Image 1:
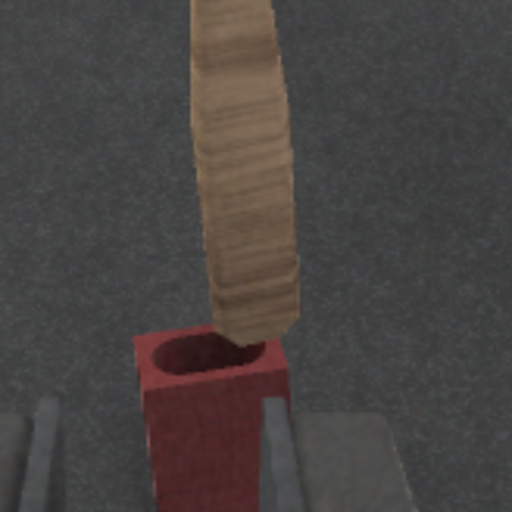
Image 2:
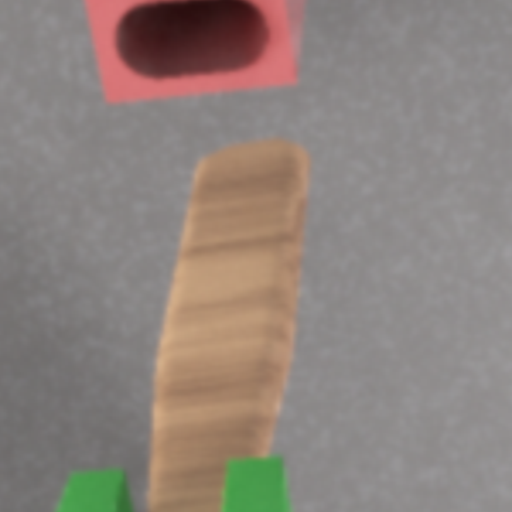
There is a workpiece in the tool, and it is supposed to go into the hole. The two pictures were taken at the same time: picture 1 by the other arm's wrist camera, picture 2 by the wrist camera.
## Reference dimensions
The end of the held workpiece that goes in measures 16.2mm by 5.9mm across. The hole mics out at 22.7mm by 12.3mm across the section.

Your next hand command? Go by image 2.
Tilt the workpiece's tail end 3° toward the viewer, pivoting on its leading end. Twist it 4° clockwise, as seen from its tail end. Move the workpiece 12.0 mm to the left and 10.2 mm toward the viewer. Then guide it straight in.
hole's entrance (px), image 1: (208, 351)
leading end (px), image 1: (258, 336)
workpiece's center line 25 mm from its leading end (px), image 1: (249, 226)
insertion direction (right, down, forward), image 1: [0.10, 0.77, 0.63]
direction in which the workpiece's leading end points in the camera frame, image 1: [0.11, 0.74, 0.67]
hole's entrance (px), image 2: (191, 37)
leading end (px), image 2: (255, 152)
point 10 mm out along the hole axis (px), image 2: (184, 66)
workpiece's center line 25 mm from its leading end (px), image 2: (240, 252)
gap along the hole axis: 12.0 mm
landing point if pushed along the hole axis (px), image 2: (260, 114)
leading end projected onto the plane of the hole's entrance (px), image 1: (262, 386)

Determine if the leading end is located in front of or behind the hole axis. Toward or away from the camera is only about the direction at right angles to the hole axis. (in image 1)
in front

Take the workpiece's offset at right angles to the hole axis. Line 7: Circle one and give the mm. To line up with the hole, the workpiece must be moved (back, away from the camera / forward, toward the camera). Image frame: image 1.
Back, away from the camera, 12.3 mm
